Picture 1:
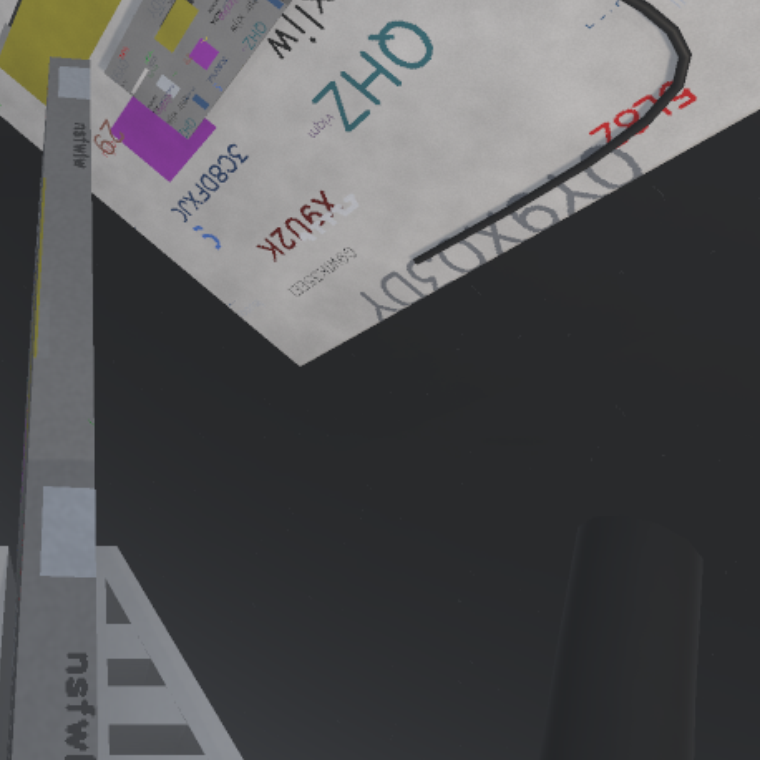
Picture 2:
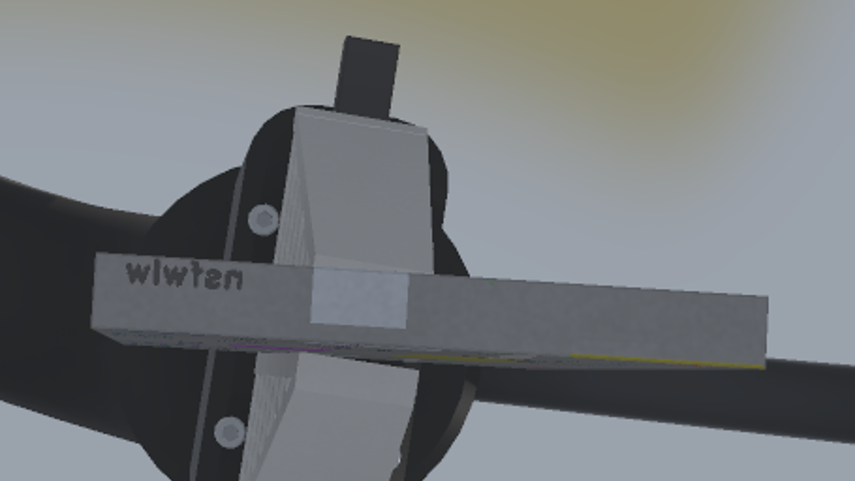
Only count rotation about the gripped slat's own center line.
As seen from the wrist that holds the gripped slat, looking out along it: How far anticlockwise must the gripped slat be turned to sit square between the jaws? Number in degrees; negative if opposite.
5

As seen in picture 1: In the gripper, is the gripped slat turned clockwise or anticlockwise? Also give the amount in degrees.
Clockwise, 5 degrees

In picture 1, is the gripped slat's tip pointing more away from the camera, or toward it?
Away
